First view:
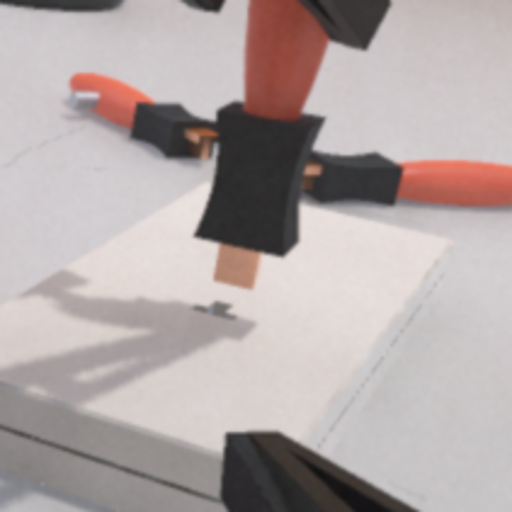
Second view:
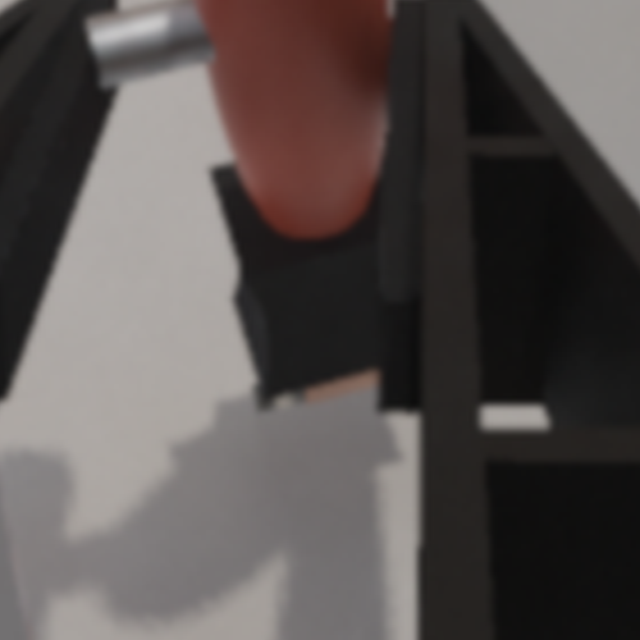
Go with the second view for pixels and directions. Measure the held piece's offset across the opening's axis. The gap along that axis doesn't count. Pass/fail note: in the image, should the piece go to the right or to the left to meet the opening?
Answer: To the left
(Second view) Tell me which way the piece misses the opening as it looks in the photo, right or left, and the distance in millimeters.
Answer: Right, 2.8 millimeters
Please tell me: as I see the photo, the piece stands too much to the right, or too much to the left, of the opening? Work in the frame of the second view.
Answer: Too much to the right
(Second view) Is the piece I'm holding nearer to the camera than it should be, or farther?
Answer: It's nearer than it should be.
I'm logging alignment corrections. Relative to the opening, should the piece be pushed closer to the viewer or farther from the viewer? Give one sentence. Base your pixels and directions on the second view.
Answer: It should be pushed farther from the viewer.
